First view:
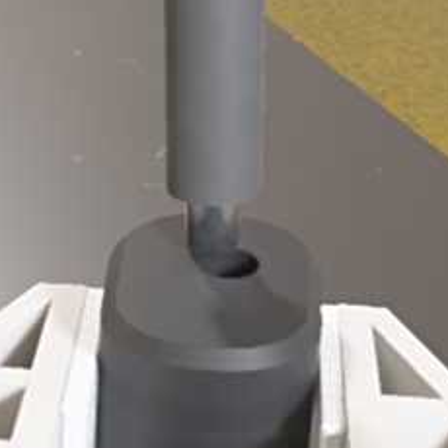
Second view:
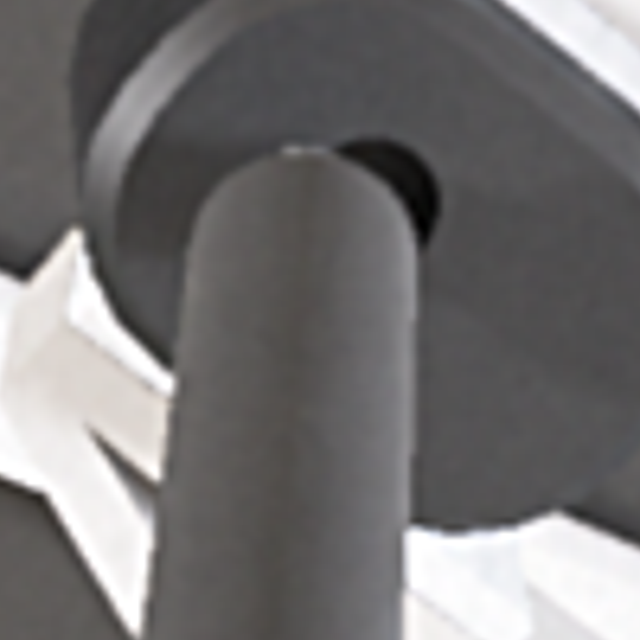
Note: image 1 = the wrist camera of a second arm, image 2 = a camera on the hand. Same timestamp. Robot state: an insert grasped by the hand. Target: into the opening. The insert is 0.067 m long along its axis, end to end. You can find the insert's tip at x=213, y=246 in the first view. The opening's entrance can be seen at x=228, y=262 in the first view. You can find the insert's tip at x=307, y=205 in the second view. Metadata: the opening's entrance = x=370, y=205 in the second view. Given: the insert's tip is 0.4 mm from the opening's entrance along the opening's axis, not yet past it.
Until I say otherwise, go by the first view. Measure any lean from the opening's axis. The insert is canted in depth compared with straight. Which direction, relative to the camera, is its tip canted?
Toward the camera
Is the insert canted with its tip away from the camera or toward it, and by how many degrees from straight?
Tip toward the camera, 4°
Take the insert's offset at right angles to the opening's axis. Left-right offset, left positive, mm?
1 mm
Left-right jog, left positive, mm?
-1 mm
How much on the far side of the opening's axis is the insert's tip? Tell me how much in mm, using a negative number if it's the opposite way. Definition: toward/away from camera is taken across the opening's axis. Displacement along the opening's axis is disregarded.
2
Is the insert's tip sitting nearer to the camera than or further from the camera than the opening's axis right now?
further
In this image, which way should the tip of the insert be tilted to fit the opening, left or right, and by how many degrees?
Left, 4 degrees
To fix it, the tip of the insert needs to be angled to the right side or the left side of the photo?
It needs to be angled to the left side.
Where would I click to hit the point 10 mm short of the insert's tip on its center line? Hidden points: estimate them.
x=214, y=136
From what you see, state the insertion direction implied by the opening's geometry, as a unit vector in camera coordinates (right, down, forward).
[-0.08, 0.88, 0.46]
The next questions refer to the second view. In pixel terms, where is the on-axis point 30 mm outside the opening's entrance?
x=443, y=522
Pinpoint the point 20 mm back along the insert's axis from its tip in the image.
x=290, y=411
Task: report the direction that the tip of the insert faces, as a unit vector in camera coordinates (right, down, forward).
[0.03, -0.35, 0.94]
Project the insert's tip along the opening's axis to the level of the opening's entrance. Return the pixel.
x=306, y=202
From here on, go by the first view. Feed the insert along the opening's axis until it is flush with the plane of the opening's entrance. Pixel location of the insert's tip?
x=213, y=250
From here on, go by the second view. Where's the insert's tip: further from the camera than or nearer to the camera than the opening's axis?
nearer
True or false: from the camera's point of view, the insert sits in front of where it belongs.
True
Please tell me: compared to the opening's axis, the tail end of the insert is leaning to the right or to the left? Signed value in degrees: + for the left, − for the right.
5
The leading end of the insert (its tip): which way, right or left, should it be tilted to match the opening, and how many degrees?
Left, 5°
